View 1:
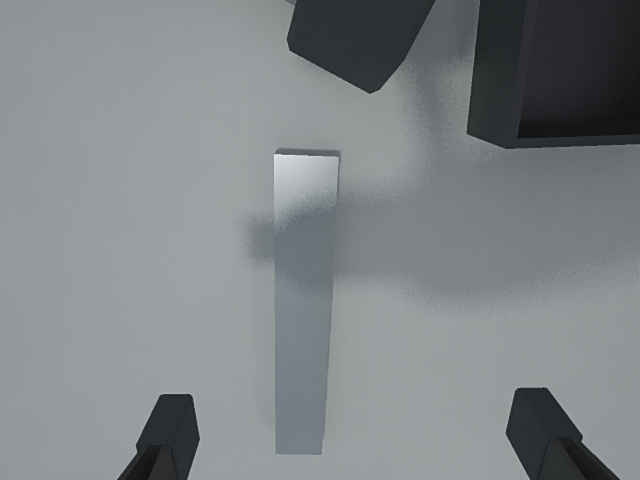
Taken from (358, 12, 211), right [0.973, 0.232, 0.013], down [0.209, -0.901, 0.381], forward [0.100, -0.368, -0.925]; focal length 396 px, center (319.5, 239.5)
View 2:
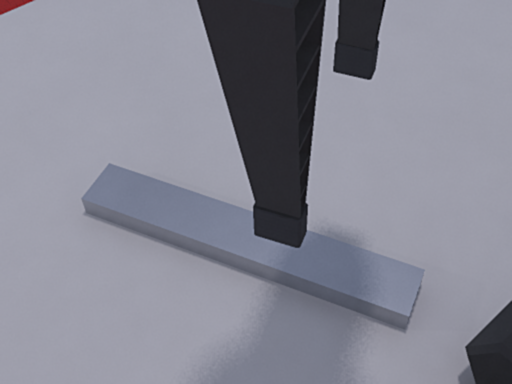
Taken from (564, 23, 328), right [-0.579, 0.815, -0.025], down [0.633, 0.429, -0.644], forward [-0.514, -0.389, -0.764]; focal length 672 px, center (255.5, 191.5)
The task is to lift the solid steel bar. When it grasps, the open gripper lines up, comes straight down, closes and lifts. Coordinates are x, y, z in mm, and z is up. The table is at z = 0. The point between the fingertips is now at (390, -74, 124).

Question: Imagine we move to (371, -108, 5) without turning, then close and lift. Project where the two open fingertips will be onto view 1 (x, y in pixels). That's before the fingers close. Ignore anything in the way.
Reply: (213, 295) and (366, 293)

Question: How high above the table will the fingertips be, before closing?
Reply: 5 mm

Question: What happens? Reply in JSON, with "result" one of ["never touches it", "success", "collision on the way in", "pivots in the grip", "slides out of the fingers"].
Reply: {"result": "success"}

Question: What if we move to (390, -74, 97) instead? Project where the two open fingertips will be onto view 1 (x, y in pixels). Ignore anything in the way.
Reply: (217, 359) and (474, 355)
